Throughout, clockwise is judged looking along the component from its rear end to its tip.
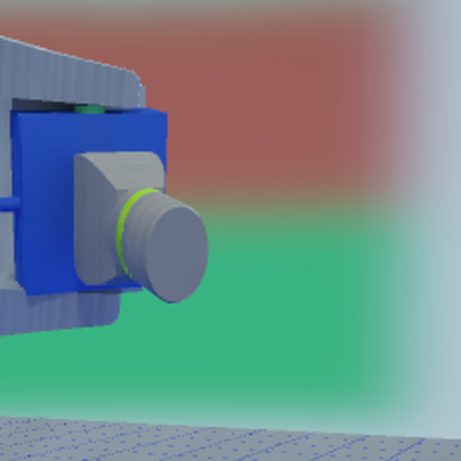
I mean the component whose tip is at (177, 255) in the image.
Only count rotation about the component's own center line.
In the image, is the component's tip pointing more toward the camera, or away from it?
Toward
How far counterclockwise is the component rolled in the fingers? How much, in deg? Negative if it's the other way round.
-5
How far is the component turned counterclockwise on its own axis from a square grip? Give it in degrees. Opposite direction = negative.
-5
